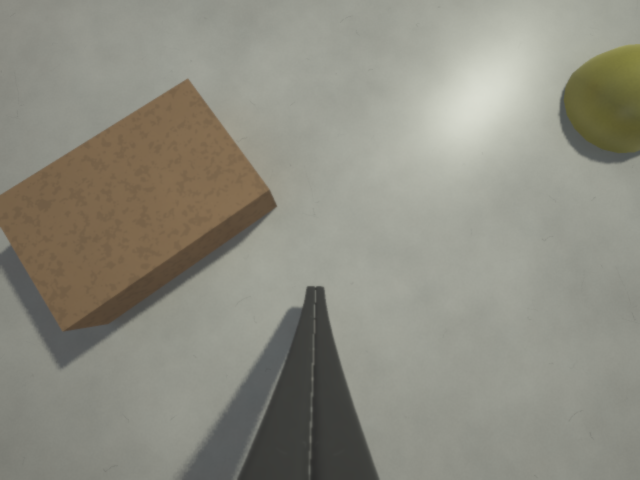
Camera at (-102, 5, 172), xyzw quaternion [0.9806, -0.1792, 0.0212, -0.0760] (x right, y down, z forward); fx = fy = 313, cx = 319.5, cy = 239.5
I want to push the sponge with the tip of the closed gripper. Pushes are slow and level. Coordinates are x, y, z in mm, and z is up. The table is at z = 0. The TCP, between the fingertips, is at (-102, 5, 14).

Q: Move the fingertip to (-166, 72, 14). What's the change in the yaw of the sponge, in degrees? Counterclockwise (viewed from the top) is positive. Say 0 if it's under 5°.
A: 0
